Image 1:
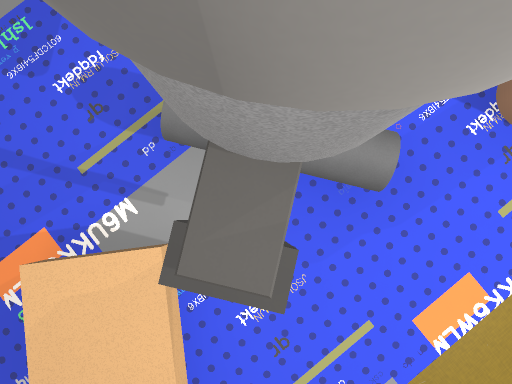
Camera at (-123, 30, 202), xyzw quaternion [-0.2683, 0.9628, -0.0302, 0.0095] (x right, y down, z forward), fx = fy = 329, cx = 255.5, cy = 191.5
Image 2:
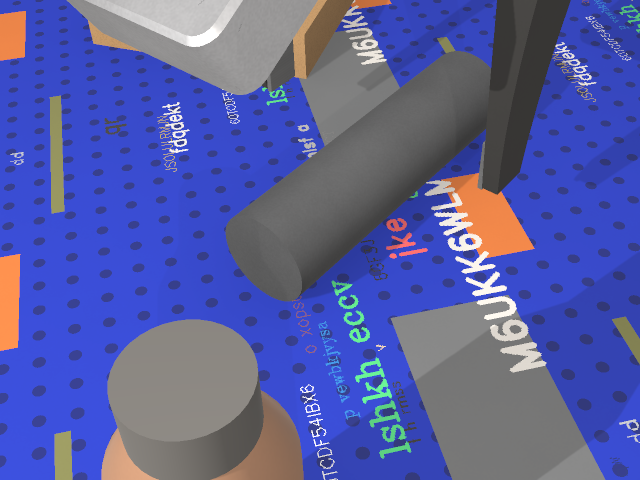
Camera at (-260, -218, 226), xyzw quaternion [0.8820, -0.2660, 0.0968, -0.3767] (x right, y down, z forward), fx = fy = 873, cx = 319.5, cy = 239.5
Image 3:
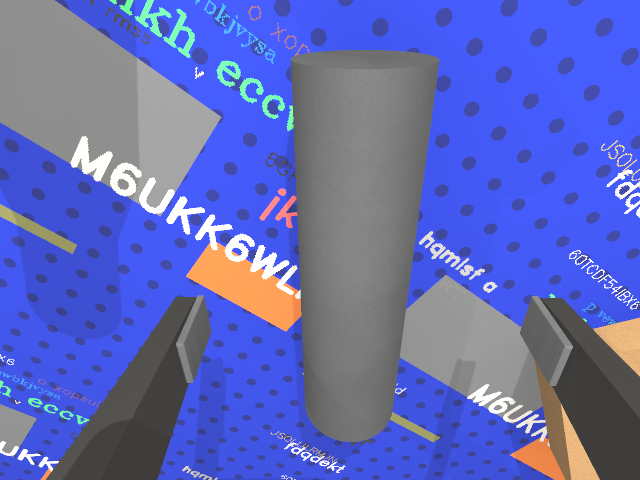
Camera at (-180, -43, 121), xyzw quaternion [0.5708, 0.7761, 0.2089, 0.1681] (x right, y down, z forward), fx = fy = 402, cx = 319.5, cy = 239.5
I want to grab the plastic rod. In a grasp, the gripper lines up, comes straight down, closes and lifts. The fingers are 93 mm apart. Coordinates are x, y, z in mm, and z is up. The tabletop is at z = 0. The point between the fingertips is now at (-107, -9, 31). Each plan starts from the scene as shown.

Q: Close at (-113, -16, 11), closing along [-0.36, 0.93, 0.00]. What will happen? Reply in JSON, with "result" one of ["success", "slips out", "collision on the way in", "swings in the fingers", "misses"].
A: {"result": "success"}

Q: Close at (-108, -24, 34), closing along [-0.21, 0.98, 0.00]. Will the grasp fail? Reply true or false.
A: true

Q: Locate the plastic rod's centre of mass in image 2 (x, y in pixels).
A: (375, 166)

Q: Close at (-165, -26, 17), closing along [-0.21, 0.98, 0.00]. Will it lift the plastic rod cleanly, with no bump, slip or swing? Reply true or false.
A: true

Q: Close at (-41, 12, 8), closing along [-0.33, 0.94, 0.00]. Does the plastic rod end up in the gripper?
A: No

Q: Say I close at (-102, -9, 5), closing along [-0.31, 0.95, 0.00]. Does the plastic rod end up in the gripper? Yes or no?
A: Yes

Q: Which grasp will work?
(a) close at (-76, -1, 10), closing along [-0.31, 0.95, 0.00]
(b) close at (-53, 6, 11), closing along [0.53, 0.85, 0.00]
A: (a)

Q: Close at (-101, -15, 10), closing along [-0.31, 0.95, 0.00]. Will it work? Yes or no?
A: Yes

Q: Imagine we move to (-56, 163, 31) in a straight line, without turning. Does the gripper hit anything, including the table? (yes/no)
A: yes
